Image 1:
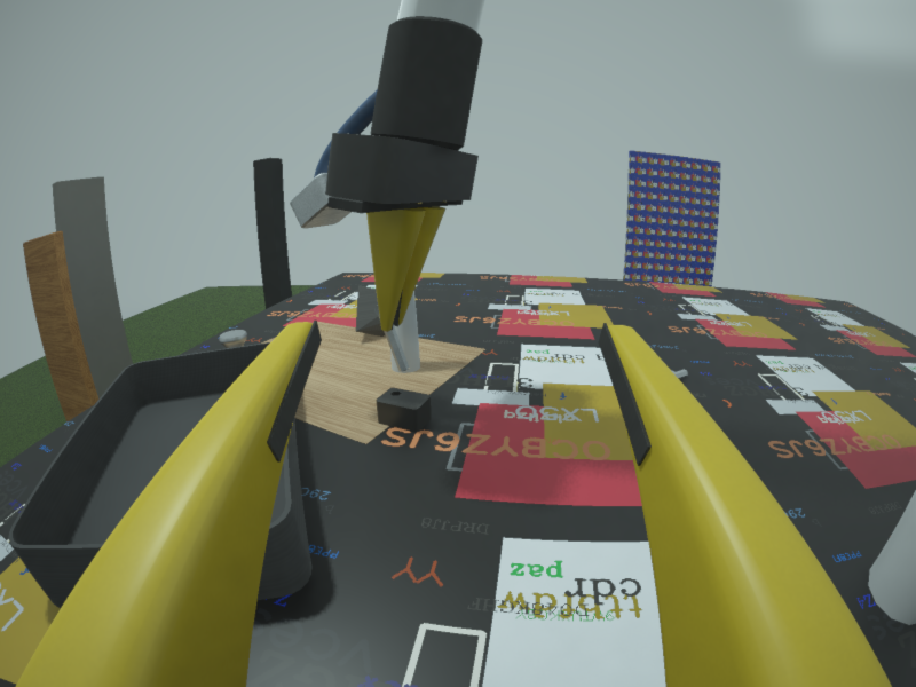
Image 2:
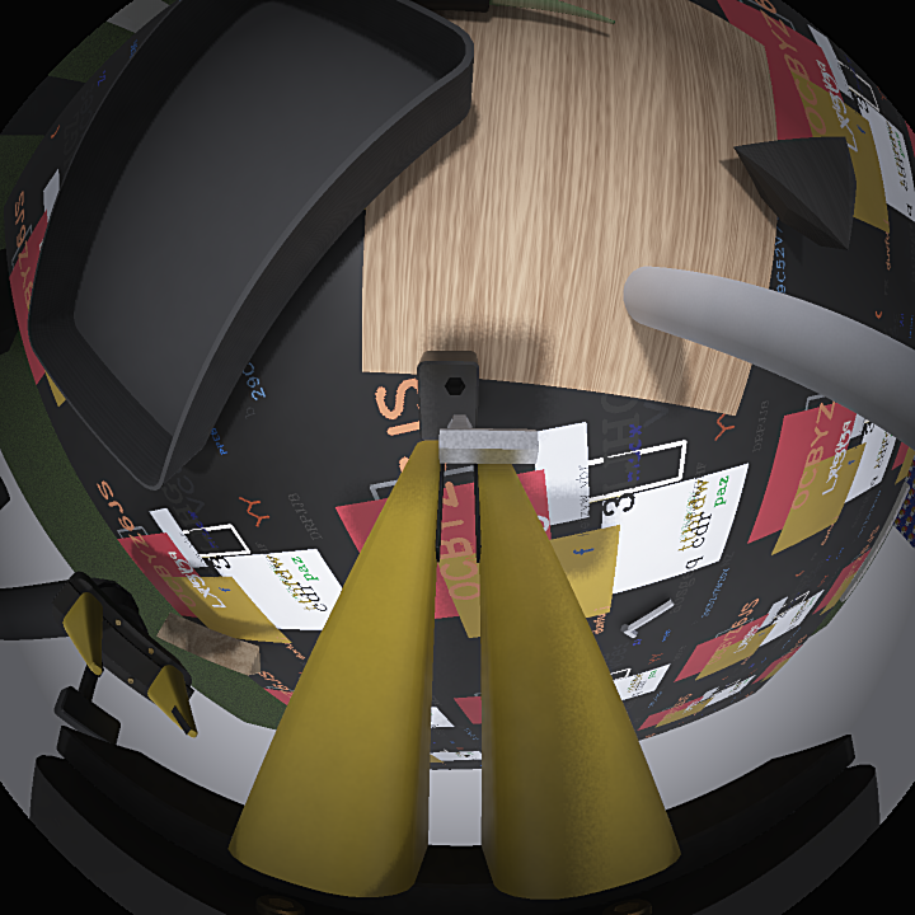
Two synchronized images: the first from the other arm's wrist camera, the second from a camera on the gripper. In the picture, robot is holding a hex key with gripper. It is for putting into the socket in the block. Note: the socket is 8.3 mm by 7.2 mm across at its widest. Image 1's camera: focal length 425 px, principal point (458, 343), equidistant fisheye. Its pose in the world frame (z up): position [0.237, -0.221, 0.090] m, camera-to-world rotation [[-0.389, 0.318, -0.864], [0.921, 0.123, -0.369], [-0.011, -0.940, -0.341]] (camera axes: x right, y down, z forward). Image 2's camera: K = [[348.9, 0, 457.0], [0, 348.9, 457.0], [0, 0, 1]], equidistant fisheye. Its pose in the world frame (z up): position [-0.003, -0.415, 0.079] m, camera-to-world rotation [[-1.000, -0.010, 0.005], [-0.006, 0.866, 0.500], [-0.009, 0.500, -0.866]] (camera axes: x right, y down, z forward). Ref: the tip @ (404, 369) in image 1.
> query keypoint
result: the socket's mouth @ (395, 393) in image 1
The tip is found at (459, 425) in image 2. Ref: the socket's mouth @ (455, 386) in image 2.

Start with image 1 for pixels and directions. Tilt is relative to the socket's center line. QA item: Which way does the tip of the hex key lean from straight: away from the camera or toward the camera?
The tip leans 10.3° toward the camera.
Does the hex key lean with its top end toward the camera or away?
away
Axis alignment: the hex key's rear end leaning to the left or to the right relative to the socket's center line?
Left
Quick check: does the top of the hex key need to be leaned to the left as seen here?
No.
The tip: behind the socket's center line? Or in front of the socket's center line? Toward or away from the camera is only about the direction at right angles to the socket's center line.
In front
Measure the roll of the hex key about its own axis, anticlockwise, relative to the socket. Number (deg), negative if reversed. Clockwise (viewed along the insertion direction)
0.0
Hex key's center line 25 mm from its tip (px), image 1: (392, 337)
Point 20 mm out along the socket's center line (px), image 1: (393, 368)
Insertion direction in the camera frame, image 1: [0.01, 0.94, 0.34]
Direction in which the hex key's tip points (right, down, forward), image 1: [0.32, 0.93, 0.20]
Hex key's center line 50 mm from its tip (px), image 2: (458, 448)
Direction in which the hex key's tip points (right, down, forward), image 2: [0.01, -0.18, 0.98]
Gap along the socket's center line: 19.4 mm
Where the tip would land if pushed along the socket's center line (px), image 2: (460, 404)
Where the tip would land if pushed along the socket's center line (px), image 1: (406, 394)
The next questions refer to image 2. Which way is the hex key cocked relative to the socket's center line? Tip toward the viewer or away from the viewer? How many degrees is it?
Away, 19.4°
